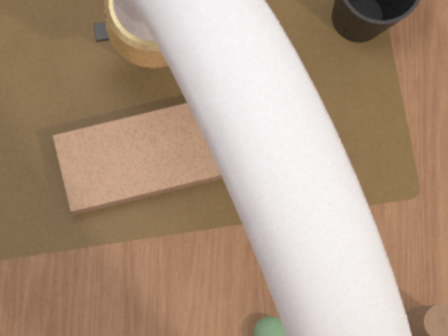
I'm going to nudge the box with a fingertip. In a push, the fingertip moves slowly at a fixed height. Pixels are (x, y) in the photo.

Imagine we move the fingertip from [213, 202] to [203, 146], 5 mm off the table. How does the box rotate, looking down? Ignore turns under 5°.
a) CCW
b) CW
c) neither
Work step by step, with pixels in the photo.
In the photo, it goes mostly up.
The center of mass is at [140, 156].
The push's line passes right of the center of mass.
Pushing up, right of the center of mass, turns it counterclockwise.
Answer: a
